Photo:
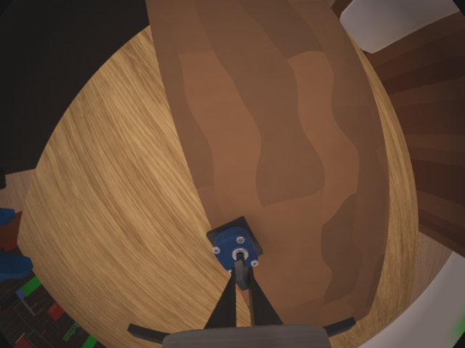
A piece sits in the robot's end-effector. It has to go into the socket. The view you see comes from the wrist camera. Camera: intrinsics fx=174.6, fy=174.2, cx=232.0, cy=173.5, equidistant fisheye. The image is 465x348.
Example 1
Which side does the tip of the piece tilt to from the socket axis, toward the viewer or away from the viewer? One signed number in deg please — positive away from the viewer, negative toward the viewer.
0
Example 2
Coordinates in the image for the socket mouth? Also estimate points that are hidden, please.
(240,255)
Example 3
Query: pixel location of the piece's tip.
(240,256)
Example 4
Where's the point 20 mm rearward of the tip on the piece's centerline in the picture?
(241,271)
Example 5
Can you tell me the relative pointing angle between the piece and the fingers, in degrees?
9°
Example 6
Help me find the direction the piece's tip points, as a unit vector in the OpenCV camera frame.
[0.00, -0.15, 0.99]
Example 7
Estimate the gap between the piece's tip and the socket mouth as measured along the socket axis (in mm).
1.9 mm
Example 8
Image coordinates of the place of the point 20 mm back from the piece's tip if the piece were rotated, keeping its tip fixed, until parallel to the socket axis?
(241,271)
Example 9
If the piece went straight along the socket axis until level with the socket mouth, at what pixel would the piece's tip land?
(240,255)
